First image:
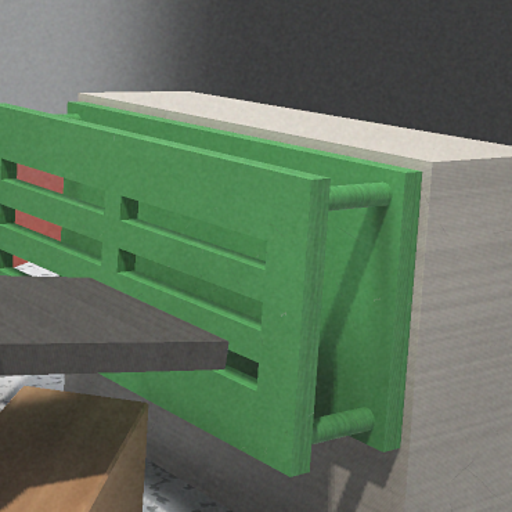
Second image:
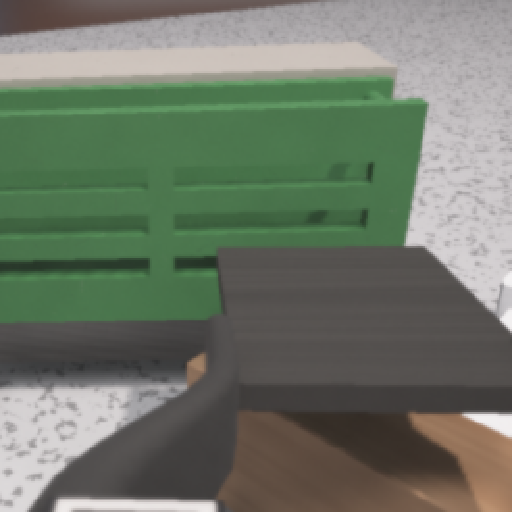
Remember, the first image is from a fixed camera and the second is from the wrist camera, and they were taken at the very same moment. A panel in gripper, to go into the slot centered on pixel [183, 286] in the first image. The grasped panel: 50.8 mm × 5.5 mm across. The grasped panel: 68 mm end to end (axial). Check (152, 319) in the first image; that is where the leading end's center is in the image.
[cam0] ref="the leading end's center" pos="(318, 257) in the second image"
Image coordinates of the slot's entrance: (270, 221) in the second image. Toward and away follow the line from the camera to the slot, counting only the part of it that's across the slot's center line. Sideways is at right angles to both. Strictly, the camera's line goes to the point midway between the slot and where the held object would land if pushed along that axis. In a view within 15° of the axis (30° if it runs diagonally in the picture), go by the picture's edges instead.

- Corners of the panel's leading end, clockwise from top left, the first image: (91, 277), (229, 341), (225, 369), (87, 301)
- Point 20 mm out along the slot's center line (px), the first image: (111, 295)
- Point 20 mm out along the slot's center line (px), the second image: (283, 254)
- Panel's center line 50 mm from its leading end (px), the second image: (368, 347)
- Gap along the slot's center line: 16 mm
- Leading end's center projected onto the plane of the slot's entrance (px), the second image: (305, 231)
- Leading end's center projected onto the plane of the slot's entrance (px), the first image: (211, 310)

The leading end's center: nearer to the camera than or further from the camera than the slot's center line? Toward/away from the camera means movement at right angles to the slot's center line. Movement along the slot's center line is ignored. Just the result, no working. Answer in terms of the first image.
Nearer

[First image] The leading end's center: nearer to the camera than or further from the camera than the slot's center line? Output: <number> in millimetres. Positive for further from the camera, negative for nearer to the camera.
-8

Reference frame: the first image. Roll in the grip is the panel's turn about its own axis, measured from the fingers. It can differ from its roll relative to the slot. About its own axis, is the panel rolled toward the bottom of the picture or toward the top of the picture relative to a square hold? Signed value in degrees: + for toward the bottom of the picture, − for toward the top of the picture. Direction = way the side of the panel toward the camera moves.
0

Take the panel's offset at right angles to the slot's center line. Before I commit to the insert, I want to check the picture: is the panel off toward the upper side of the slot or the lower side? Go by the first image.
It's off toward the lower side in the picture.

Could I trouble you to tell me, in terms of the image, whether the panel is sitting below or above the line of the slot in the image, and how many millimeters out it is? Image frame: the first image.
Below, 6 mm

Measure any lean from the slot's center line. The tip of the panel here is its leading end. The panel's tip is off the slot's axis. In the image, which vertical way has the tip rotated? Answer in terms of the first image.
Down

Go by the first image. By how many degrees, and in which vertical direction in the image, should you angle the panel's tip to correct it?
7° up

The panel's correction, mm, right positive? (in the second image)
-7 mm

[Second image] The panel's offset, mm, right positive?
7 mm
